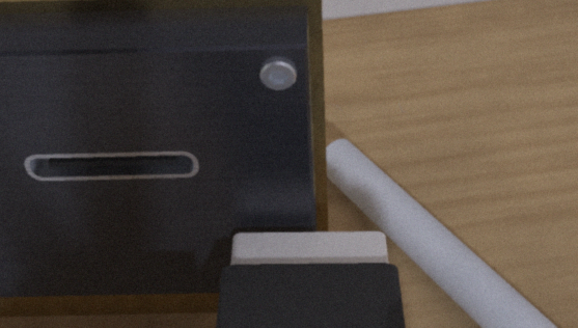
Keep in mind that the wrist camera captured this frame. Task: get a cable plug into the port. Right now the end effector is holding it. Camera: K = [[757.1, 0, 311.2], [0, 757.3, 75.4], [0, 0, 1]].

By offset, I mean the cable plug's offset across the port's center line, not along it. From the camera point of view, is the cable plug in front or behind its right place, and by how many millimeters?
Behind, 12 mm
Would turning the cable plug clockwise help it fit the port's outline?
No.
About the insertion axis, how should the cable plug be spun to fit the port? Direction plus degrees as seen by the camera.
CCW 1.9°
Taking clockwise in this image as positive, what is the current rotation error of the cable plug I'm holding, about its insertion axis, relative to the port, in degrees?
+1.9°
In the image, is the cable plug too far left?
No
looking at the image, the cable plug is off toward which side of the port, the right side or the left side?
the right side
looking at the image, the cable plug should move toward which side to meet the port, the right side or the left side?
the left side
